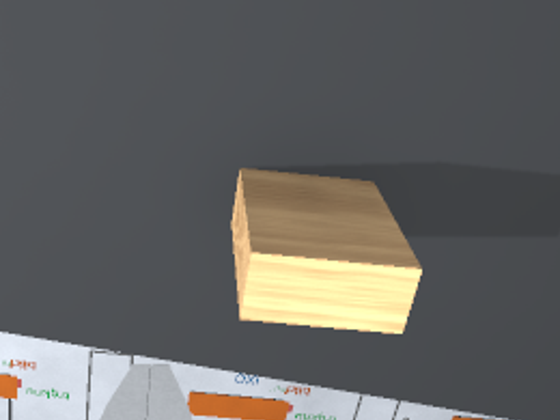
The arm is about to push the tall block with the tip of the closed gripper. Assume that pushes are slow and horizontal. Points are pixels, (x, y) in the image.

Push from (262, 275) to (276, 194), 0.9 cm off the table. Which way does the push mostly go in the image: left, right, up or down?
up

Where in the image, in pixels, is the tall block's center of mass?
(313, 243)

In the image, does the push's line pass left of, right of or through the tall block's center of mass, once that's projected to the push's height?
Left of it

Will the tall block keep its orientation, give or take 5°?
No
